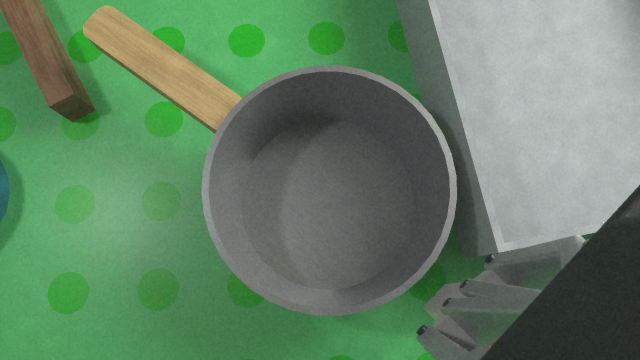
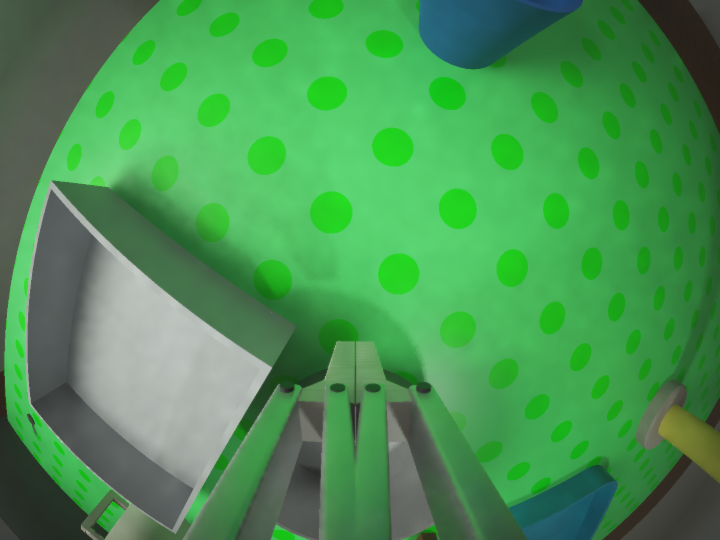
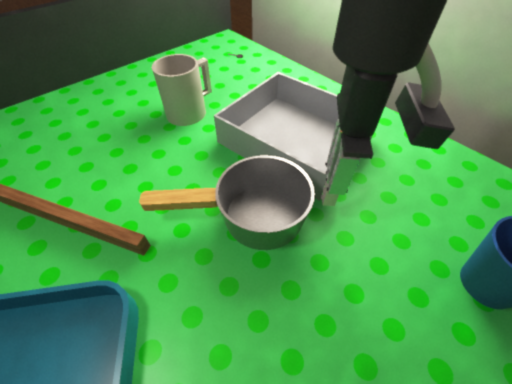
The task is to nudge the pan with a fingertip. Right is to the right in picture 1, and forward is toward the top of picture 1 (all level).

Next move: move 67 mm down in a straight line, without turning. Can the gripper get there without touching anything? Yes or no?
No
